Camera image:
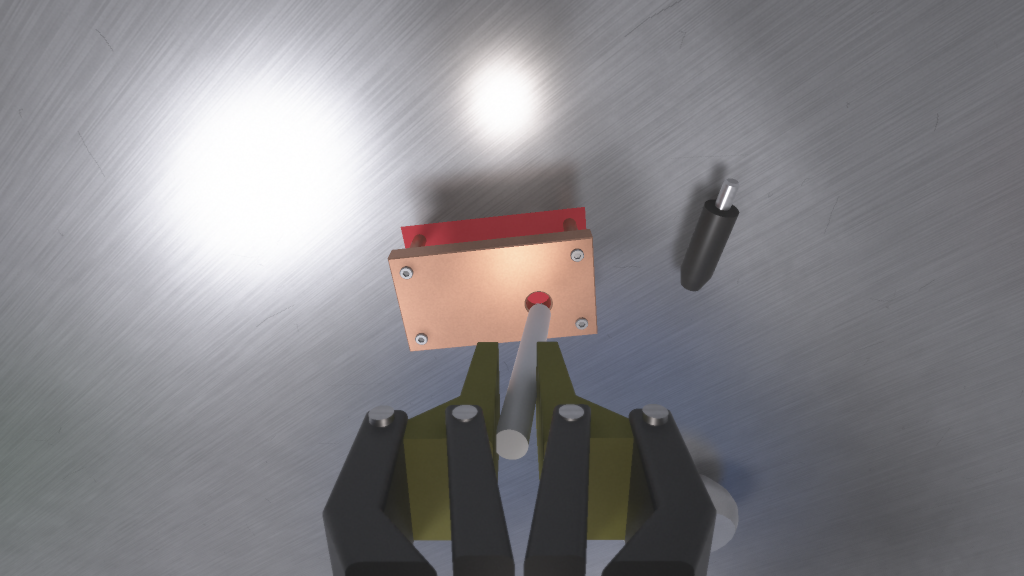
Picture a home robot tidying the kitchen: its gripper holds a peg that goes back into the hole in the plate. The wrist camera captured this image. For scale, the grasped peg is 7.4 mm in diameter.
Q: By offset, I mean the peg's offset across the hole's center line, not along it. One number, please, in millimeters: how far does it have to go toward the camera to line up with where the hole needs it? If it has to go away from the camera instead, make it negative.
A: -1.5 mm

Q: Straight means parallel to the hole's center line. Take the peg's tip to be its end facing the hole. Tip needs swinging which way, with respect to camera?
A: Toward the camera.

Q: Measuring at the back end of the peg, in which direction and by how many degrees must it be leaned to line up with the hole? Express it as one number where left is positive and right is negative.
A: -7°

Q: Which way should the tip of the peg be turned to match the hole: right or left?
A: Left
